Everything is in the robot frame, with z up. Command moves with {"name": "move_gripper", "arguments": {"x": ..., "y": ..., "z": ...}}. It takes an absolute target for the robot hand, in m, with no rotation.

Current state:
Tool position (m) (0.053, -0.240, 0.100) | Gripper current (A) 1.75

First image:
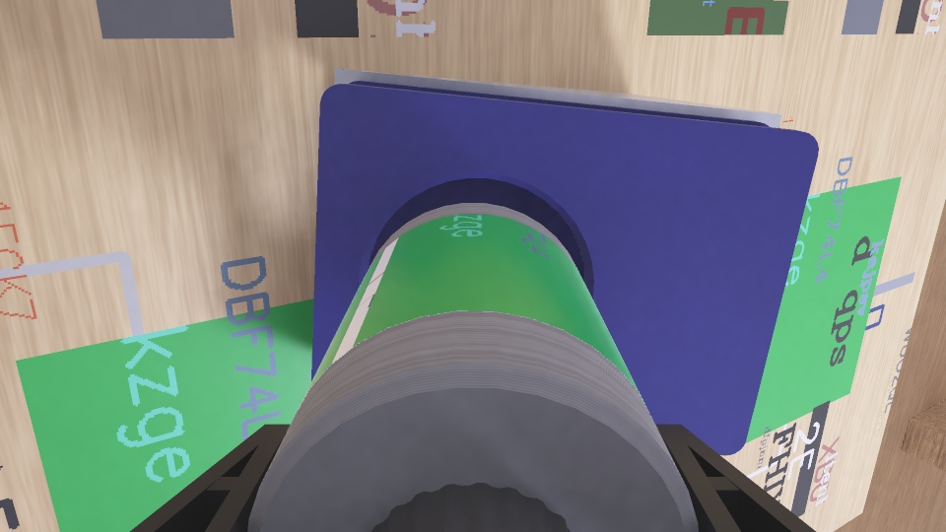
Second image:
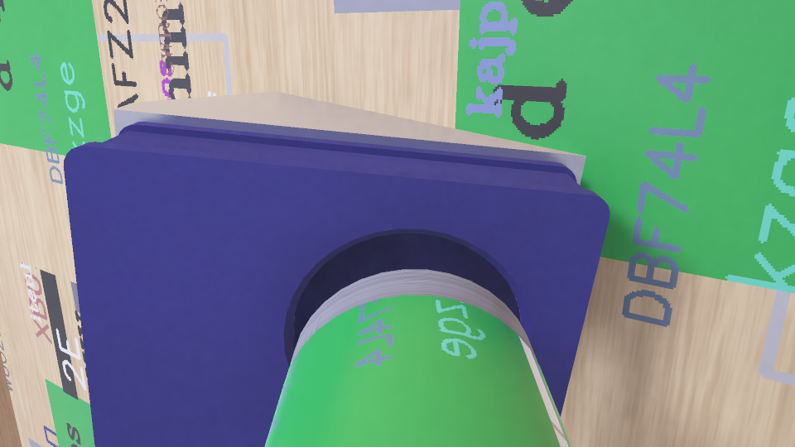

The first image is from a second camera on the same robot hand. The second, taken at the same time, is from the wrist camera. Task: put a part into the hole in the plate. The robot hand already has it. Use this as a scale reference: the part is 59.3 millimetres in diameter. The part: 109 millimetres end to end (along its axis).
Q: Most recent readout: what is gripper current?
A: 1.75 A

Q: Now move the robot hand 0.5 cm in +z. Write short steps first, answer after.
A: Now at (0.053, -0.240, 0.100)
Move by (0.000, 0.000, 0.005)
x: 0.053 + 0.000 = 0.053
y: -0.240 + 0.000 = -0.240
z: 0.100 + 0.005 = 0.105
Final answer: {"name": "move_gripper", "arguments": {"x": 0.053, "y": -0.240, "z": 0.105}}
